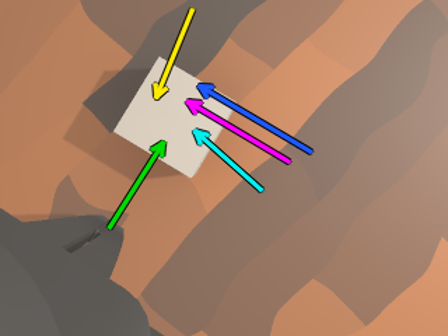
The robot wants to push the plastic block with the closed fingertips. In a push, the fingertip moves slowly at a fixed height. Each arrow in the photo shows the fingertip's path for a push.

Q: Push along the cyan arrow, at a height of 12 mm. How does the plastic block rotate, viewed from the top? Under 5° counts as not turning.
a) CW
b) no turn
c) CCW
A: b
